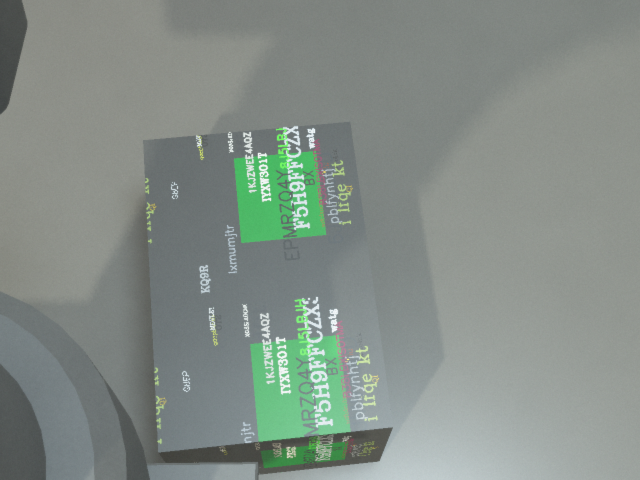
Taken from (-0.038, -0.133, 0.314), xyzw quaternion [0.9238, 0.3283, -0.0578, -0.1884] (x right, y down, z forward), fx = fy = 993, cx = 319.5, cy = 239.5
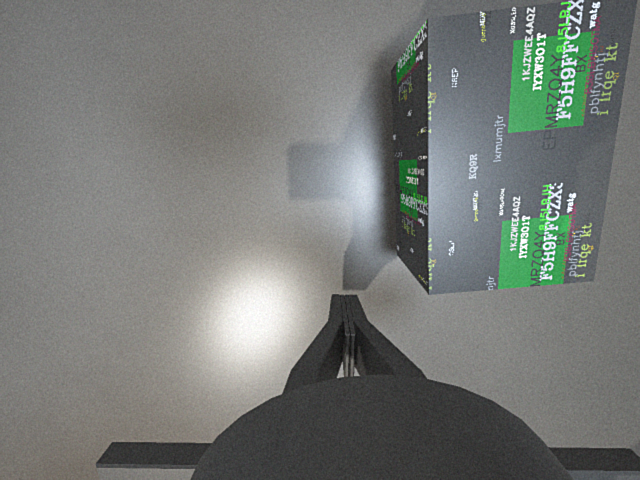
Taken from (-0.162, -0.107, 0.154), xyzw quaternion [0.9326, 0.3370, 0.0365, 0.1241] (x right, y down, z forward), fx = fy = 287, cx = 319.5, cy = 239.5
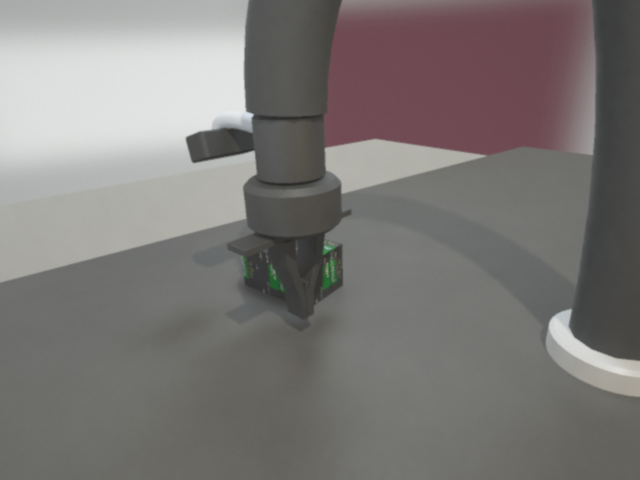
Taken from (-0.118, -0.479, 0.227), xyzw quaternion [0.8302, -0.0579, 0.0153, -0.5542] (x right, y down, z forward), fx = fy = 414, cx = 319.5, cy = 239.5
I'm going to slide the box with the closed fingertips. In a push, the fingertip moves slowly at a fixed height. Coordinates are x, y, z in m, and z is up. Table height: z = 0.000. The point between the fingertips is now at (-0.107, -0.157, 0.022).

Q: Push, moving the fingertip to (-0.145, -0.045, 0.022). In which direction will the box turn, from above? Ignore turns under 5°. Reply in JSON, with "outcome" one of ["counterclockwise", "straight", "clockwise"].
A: {"outcome": "clockwise"}

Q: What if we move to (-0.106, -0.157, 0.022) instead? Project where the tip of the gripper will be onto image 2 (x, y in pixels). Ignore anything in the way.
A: (344, 313)
